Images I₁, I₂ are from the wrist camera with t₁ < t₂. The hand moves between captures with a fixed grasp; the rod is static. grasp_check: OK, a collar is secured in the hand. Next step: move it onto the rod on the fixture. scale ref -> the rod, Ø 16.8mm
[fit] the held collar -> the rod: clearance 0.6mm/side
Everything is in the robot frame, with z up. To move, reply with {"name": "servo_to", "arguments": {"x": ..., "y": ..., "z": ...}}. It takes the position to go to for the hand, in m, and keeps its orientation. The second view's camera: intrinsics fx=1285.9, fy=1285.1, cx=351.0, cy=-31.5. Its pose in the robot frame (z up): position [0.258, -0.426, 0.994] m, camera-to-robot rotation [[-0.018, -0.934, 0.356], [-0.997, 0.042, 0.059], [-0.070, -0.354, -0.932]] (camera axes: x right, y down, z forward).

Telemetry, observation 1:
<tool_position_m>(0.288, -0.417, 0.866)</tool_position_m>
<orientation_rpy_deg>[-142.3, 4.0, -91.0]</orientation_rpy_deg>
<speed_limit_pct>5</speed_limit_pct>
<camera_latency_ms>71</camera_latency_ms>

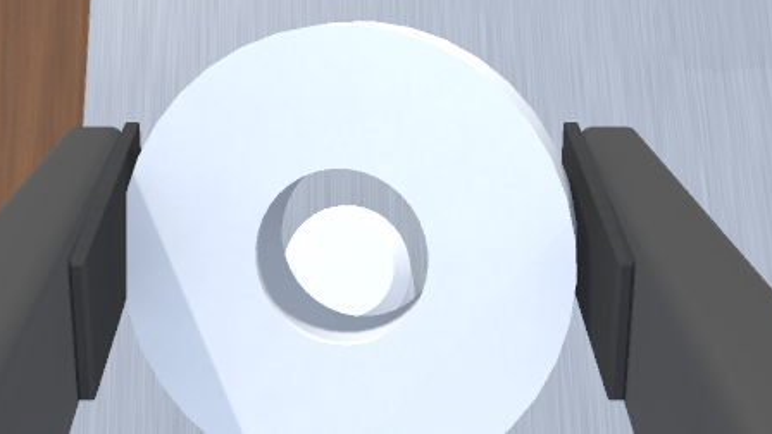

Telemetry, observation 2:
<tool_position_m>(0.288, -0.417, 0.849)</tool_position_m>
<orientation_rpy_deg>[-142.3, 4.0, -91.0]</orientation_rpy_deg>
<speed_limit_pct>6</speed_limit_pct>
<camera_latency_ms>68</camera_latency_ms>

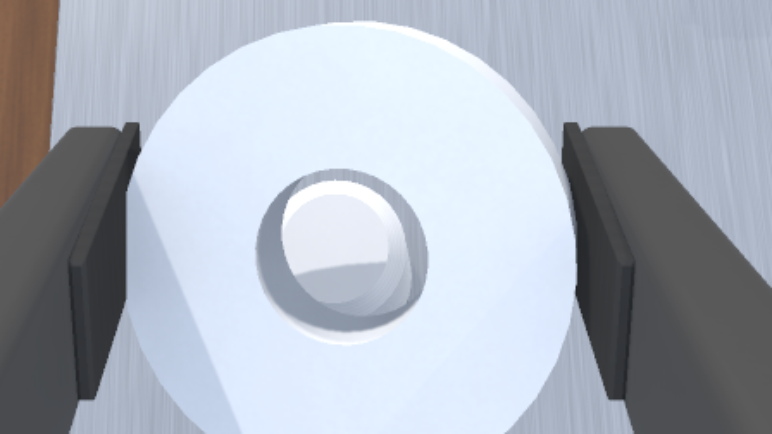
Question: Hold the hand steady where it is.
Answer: {"name": "servo_to", "arguments": {"x": 0.288, "y": -0.417, "z": 0.849}}
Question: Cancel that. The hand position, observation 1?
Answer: (0.288, -0.417, 0.866)
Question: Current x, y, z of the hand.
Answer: (0.288, -0.417, 0.849)
